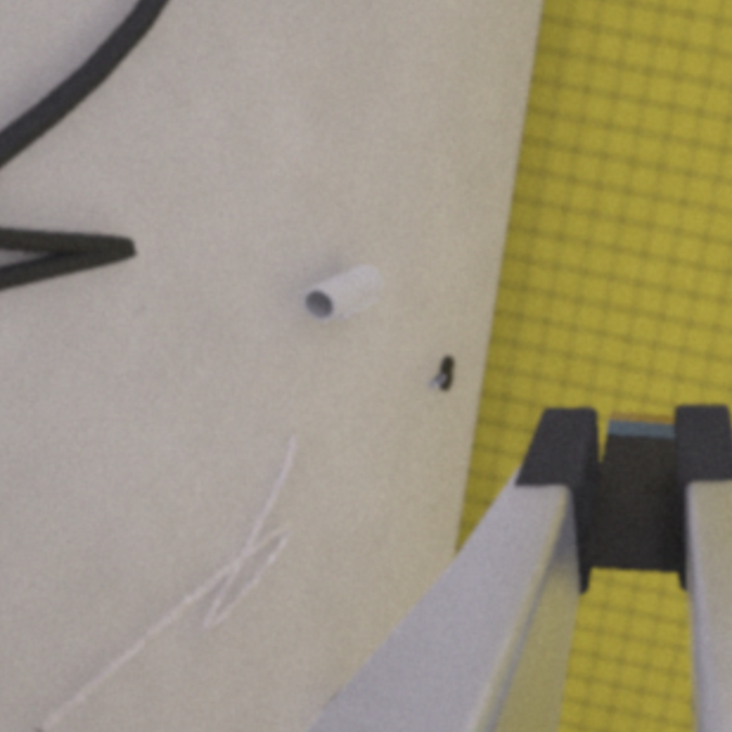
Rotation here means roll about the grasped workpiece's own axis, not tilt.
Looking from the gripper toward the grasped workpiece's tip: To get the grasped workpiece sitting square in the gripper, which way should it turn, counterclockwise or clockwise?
counterclockwise
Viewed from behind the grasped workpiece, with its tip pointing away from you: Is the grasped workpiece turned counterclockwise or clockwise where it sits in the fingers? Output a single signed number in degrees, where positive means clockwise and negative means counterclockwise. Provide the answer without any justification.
6
